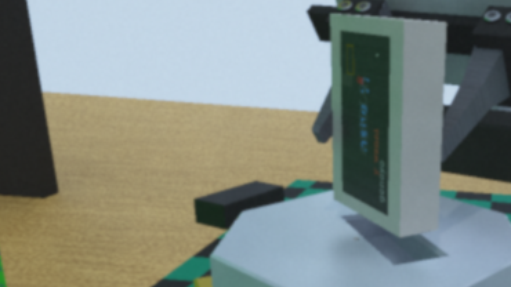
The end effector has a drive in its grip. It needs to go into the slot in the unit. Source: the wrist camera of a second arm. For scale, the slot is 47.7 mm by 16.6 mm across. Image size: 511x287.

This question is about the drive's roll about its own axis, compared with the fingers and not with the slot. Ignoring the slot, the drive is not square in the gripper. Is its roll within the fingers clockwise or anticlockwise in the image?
Clockwise
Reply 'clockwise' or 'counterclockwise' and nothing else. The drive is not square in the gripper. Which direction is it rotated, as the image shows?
clockwise
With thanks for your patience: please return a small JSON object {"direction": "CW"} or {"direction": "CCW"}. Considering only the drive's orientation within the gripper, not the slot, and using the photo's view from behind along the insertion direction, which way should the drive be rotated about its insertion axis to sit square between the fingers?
{"direction": "CCW"}
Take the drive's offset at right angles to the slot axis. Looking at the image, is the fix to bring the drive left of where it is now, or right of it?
The fix is to bring it right.
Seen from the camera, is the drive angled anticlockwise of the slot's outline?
Yes
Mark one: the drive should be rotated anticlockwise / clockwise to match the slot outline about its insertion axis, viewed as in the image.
clockwise
